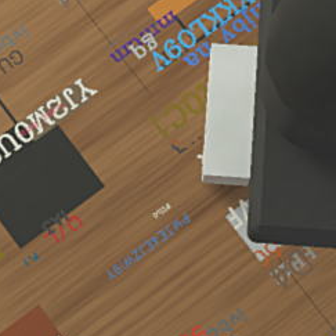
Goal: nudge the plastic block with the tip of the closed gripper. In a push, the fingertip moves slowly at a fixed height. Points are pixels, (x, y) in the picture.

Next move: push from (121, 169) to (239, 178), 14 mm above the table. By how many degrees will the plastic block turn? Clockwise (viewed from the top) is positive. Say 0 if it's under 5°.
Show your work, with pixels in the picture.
In the picture, it goes mostly right.
The center of mass is at (229, 115).
The push's line passes below the center of mass.
Pushing right, below the center of mass, turns it counterclockwise.
Answer: -29
